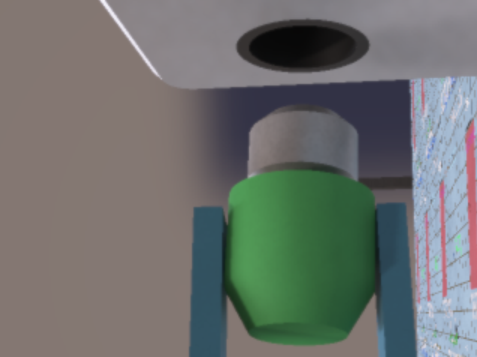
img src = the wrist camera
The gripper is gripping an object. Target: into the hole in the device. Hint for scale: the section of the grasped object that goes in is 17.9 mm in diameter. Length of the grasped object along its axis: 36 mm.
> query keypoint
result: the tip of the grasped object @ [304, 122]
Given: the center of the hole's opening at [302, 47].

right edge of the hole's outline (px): [356, 47]
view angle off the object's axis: 62.1°
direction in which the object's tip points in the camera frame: [0.03, -0.95, 0.32]
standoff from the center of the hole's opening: 1.31 cm
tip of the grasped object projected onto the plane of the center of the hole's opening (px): [303, 47]
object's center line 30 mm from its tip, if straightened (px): [306, 302]

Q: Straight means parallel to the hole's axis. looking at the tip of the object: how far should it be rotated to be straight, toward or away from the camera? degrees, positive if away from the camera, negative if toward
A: -10.2°

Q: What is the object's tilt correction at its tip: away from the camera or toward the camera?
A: The tip needs 10.2° toward the camera.

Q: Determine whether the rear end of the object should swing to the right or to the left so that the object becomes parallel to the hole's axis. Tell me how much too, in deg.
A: right, 2.2°

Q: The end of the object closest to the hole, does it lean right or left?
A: It leans right.
